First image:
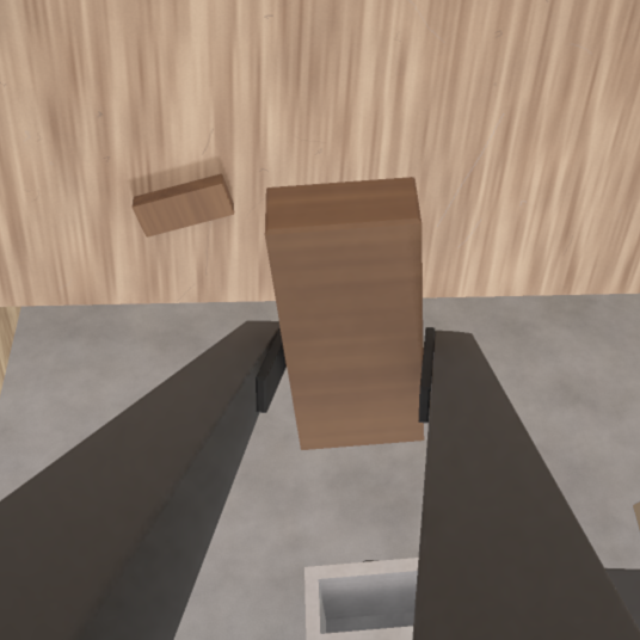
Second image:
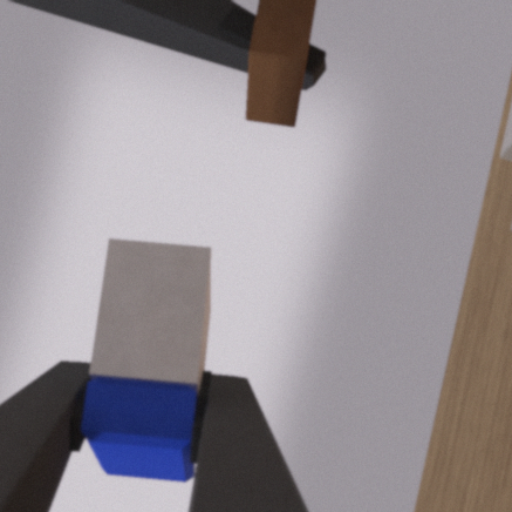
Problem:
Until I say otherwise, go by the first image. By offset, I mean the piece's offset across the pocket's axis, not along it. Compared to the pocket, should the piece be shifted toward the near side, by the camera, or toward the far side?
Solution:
Toward the near side, 11.8 mm.

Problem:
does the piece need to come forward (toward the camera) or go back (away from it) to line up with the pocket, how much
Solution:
forward, 11.8 mm

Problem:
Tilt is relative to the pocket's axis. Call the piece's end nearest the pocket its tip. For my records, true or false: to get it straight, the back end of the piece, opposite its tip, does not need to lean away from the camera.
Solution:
True

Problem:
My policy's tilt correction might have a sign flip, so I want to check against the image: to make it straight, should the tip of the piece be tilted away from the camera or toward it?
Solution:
The tip should be tilted away from the camera.

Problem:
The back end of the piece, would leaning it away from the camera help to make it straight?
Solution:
No

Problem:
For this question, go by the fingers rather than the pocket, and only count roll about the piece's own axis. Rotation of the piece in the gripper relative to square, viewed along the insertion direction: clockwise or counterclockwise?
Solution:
Counterclockwise

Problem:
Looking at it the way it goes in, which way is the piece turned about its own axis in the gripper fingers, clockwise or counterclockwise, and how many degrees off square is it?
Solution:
8.8° counterclockwise

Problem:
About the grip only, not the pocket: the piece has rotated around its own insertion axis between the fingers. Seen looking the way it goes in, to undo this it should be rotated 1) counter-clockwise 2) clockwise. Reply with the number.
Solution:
2
